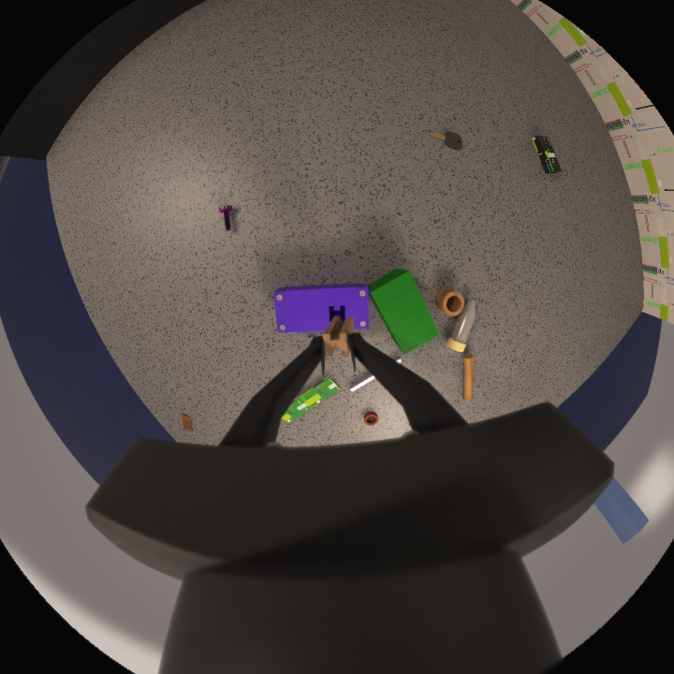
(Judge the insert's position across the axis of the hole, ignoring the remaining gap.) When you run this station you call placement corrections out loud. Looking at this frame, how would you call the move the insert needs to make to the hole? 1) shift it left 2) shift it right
1

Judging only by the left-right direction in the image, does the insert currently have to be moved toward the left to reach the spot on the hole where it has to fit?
Yes

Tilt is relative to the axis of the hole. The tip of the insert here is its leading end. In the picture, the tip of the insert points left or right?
right

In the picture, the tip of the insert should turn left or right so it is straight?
left
